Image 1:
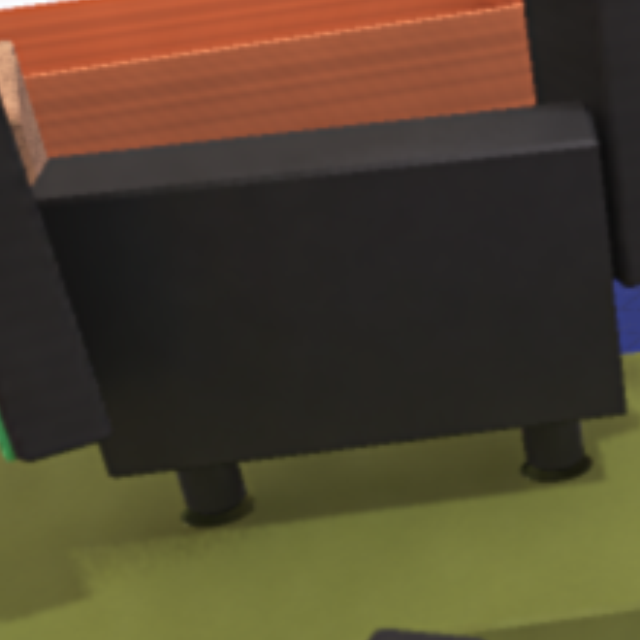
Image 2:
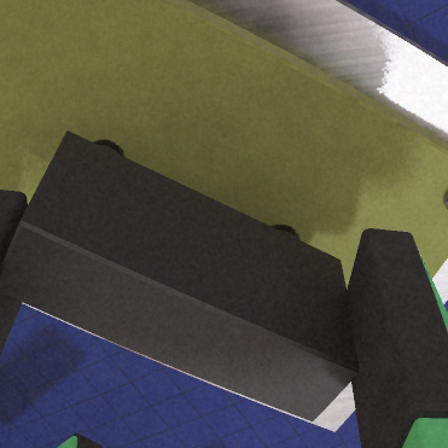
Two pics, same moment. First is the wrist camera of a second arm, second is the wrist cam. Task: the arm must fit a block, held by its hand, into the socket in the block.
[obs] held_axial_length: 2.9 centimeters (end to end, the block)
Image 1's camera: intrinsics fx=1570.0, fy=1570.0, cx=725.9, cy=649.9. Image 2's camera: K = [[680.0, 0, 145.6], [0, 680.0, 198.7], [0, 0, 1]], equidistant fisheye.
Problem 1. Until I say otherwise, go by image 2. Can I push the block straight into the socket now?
No. Tilt the block's rear end 4° to the near side, pivoting on its leading end. Then push it straight in.
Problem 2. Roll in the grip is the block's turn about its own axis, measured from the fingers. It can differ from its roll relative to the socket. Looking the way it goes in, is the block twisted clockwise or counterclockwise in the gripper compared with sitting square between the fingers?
It's twisted clockwise in the gripper.
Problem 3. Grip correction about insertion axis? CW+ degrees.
-22°
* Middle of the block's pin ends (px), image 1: (388, 481)
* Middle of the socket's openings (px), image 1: (389, 487)
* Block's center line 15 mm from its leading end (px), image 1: (353, 323)
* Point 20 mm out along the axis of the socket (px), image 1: (342, 266)
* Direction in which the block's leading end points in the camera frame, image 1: [0.06, 0.80, 0.59]
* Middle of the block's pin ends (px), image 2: (195, 202)
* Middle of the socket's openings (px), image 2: (194, 202)
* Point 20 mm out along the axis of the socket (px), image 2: (190, 275)
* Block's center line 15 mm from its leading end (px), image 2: (189, 261)
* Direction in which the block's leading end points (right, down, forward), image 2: [0.12, -0.50, 0.86]
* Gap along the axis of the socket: 0 mm
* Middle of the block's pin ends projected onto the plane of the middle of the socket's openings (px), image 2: (195, 201)
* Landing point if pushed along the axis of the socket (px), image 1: (389, 486)
